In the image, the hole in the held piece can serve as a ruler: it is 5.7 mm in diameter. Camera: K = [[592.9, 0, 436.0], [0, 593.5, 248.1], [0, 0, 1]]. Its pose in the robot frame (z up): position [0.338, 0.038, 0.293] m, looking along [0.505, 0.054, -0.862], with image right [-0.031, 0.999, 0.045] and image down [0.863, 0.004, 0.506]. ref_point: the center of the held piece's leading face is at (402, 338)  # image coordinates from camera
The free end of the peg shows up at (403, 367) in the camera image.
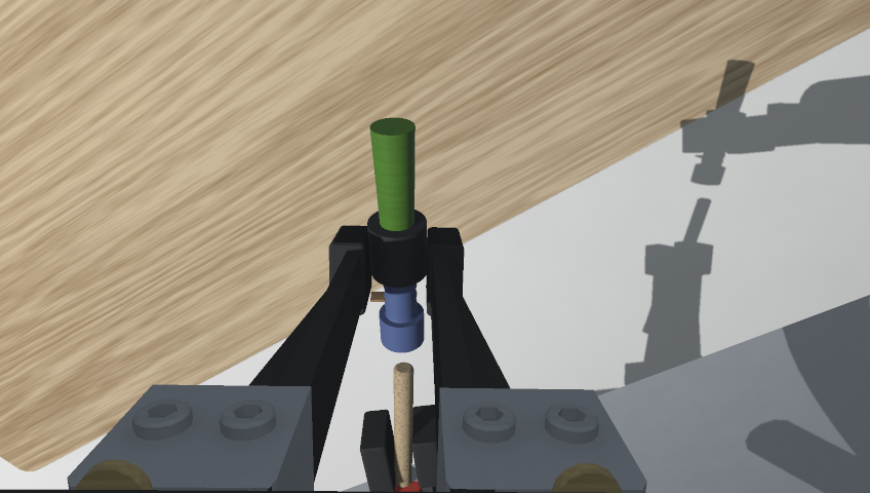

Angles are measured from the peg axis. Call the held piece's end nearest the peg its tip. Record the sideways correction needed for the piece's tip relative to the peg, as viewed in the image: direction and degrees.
Left, 2°

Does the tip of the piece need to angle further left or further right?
Further left

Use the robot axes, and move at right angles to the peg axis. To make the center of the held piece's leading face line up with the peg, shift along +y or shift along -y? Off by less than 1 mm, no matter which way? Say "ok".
ok

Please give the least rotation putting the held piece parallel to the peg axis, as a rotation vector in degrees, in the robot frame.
[0, 0, -2]

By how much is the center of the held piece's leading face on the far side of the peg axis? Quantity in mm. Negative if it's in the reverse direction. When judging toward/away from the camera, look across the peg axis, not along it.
2.5

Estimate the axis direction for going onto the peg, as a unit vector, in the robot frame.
[1.00, 0.00, -0.07]

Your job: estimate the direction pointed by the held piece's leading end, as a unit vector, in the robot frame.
[1.00, 0.04, -0.07]
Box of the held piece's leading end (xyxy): [380, 323, 424, 353]
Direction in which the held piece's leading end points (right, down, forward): [0.00, 0.83, 0.56]
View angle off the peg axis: 44°
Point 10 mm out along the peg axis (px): (403, 338)
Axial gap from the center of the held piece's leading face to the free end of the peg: 7.8 mm
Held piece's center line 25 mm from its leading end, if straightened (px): (402, 257)
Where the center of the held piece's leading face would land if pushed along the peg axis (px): (402, 360)
